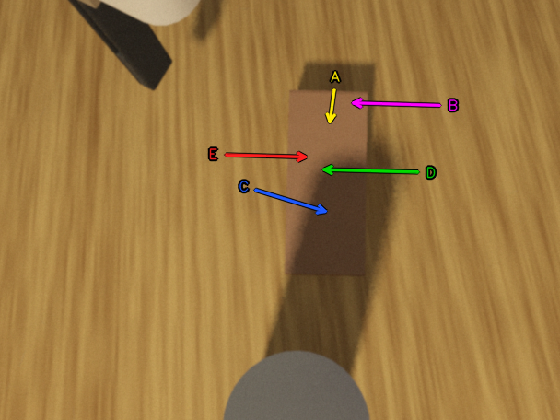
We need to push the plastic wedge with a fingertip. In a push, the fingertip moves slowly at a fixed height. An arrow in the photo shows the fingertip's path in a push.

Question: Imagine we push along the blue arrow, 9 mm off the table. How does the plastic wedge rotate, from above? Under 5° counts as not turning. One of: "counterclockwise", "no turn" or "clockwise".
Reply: counterclockwise
